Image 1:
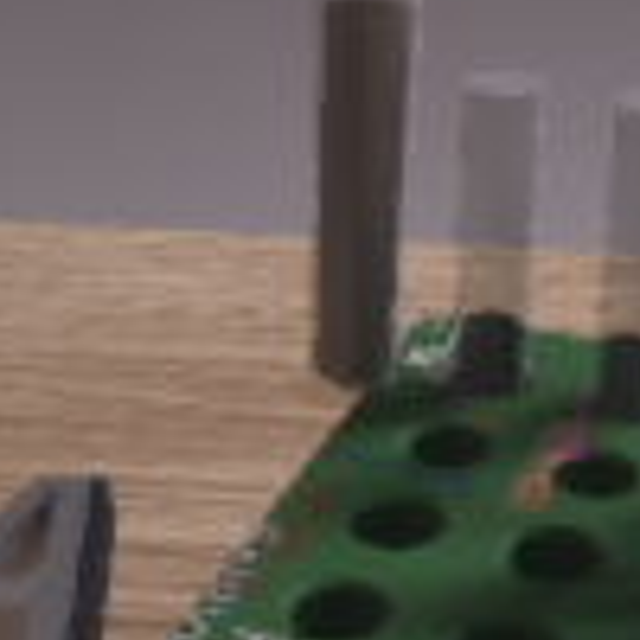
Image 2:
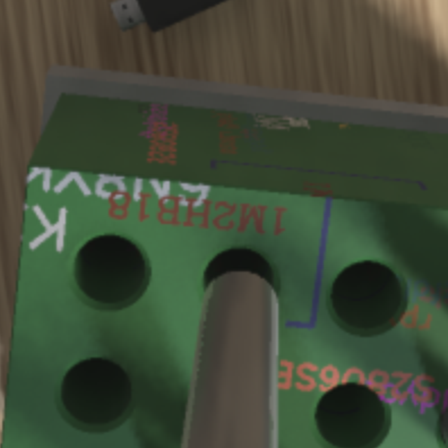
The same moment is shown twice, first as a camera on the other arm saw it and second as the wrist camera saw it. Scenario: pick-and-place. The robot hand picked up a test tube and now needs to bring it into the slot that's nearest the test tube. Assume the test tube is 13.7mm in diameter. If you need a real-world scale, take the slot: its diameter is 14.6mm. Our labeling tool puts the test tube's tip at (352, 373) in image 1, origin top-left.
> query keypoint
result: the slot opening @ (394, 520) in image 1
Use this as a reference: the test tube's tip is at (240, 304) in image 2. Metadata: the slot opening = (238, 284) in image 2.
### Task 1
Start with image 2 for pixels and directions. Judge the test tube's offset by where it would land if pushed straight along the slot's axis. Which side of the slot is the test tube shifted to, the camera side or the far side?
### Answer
The camera side, 7 mm.
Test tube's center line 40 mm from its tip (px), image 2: (230, 429)
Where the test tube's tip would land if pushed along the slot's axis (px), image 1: (352, 516)
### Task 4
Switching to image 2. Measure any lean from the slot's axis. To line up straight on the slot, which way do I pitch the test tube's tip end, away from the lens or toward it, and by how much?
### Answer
Away from the lens, 3°
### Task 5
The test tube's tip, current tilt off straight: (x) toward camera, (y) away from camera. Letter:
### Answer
x
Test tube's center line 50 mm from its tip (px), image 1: (366, 57)
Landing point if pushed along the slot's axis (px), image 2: (235, 251)
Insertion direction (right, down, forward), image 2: [-0.03, -0.13, 0.99]
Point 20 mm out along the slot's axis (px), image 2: (242, 326)
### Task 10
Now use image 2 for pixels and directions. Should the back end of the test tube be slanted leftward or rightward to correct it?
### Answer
It should be slanted rightward.
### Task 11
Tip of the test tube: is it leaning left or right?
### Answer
Right.
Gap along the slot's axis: 26 mm
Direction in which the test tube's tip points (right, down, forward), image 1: [-0.04, 0.79, 0.62]
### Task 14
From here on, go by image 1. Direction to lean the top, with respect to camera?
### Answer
Away from the camera.
